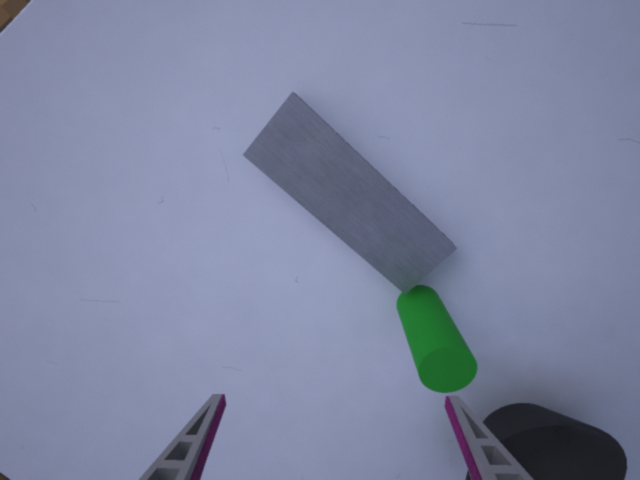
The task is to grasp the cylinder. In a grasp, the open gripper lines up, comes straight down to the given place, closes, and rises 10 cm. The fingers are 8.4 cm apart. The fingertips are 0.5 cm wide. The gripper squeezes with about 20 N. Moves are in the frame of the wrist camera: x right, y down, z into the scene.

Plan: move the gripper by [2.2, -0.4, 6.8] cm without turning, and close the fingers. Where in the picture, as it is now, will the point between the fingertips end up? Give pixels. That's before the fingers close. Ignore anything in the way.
[366, 338]

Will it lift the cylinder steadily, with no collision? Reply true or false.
false

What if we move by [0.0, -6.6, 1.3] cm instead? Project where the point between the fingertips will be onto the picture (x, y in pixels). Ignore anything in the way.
[332, 228]

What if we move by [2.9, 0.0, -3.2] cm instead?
[439, 451]

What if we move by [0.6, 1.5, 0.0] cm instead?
[349, 439]

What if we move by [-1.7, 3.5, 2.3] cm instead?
[294, 453]

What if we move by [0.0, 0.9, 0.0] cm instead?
[334, 424]

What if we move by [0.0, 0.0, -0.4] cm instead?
[334, 405]

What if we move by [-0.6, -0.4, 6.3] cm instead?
[318, 340]
